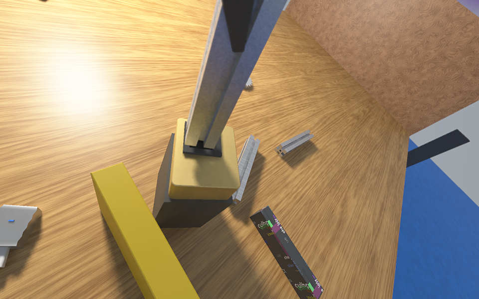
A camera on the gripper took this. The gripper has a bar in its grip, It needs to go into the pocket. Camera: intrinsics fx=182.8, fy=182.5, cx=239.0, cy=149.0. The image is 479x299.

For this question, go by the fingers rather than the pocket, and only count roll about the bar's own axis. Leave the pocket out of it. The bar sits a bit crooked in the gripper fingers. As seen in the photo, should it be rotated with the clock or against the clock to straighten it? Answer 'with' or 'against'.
with
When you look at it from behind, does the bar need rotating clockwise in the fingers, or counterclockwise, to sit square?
clockwise
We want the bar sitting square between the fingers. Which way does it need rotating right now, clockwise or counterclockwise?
It needs rotating clockwise, by 5°.
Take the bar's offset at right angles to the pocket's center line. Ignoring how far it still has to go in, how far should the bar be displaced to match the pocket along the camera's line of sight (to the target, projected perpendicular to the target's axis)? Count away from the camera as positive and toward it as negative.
+5.3 mm
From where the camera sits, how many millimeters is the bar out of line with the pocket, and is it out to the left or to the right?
2.8 mm, to the left
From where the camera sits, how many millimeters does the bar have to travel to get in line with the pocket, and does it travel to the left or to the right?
2.8 mm, to the right
